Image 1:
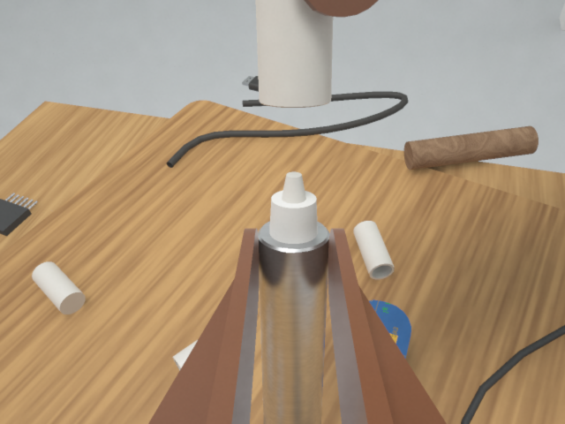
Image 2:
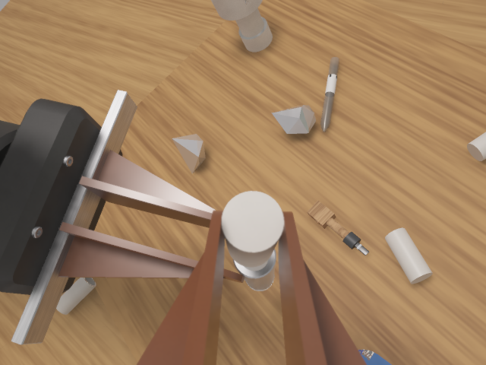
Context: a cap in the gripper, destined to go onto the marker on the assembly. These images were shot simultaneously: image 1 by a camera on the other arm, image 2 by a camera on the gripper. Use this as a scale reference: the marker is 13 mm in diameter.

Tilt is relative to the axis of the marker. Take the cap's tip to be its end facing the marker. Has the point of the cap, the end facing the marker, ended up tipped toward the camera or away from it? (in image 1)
Toward the camera
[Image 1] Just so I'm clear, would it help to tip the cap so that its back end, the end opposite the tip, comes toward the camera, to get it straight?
Yes
